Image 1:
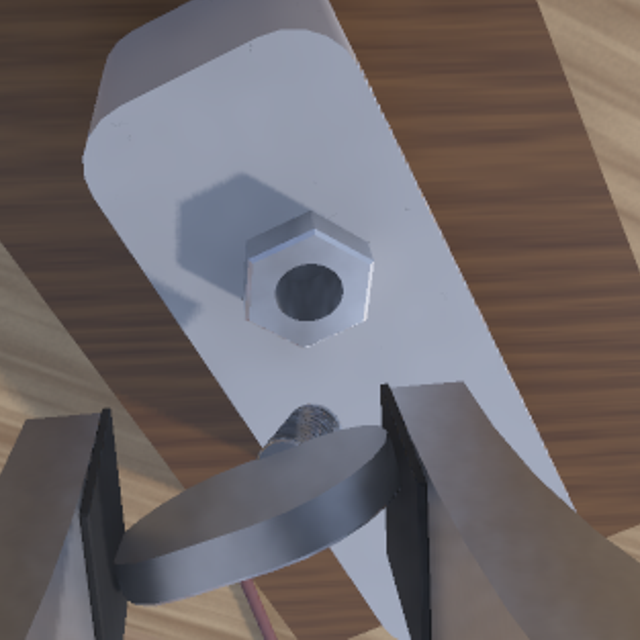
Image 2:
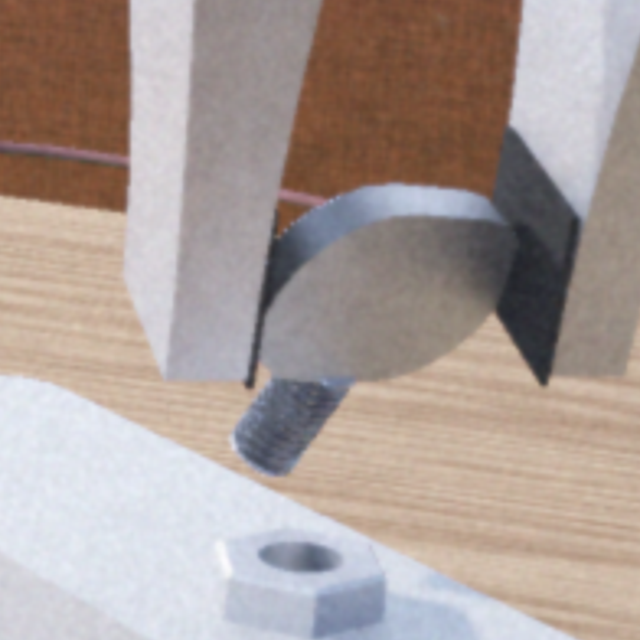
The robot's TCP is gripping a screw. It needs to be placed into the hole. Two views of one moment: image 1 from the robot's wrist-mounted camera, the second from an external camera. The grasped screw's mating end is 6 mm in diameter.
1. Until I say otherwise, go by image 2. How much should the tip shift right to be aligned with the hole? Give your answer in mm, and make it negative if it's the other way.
4
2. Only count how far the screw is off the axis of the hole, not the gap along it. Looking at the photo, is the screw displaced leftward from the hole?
Yes
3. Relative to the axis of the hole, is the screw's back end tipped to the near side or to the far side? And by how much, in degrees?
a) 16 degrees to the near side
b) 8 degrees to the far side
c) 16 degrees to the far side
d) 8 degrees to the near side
a
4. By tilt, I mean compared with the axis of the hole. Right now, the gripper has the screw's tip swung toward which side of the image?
Left
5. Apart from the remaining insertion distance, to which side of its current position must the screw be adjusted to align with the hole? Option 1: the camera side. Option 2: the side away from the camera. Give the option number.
1
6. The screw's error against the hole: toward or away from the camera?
Away
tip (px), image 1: [315, 431]
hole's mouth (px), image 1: [309, 293]
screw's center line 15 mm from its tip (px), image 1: [269, 492]
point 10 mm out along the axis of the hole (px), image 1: [322, 357]
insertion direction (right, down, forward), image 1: [-0.06, -0.43, 0.90]
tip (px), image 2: [260, 452]
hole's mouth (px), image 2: [301, 557]
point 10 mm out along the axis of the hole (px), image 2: [312, 432]
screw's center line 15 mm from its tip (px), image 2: [356, 319]
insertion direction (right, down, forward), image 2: [-0.10, 0.97, 0.20]
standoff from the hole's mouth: 3 mm
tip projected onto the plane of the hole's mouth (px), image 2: [257, 493]
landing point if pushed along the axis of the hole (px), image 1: [312, 408]
